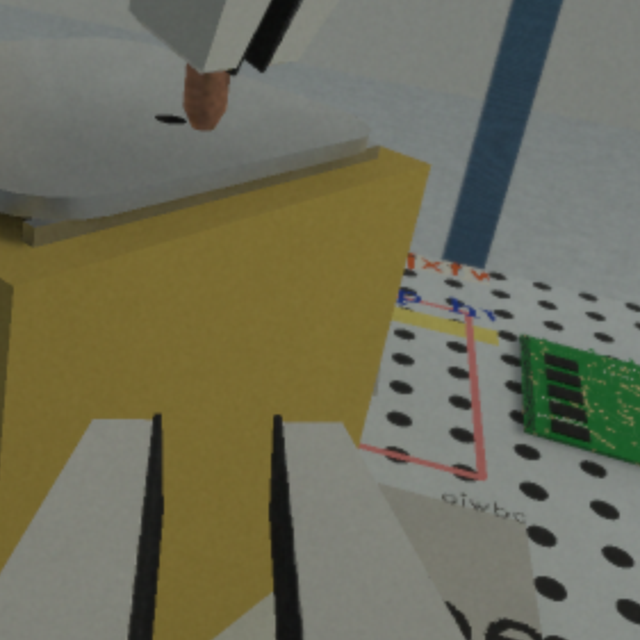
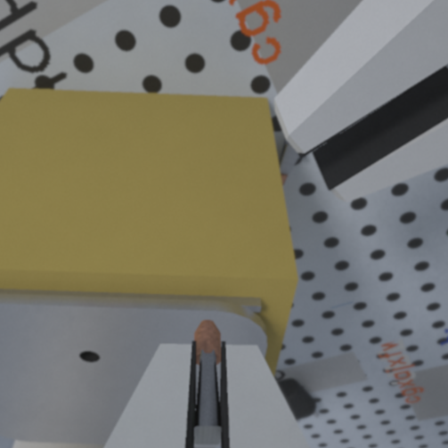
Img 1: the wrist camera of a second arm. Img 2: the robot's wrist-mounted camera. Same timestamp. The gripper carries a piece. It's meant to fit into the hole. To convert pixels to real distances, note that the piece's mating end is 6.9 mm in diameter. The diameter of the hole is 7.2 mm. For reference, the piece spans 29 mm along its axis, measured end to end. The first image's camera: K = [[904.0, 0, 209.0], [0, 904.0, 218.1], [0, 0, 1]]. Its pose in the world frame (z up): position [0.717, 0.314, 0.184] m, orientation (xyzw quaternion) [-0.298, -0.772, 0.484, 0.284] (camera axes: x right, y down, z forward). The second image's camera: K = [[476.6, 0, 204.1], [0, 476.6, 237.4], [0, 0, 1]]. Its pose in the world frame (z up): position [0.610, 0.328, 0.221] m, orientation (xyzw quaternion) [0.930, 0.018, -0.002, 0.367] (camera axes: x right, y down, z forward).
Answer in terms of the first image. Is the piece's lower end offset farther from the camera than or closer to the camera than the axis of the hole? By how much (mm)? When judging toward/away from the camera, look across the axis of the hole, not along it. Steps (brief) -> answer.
The first image: tip at [202, 127], hole at [170, 119]
The second image: tip at [207, 323], hole at [89, 356]
Let g be the gap along the axis, d the offset away from the first image's camera, and s the offset to the right in the first image
s ≈ 6.0 mm
In the first image it looks -0.6 mm out along the axis: 0.96 g + 0.27 d = -0.6
In the second image it looks 27.9 mm across the axis (right is positive): -0.57 d - 0.82 s = 27.9
Solving: g = 15.6 mm, d = -57.6 mm
So: 57.6 mm closer
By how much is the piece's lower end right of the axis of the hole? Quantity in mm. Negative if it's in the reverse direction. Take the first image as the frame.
6.0
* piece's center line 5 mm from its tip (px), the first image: [205, 96]
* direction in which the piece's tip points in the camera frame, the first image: [-0.10, 0.93, 0.35]
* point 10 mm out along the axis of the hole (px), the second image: [83, 382]
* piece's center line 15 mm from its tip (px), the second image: [207, 376]
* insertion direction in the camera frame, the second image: [0.02, -0.68, 0.73]
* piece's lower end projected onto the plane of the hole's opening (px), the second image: [208, 278]
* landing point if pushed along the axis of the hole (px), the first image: [188, 221]
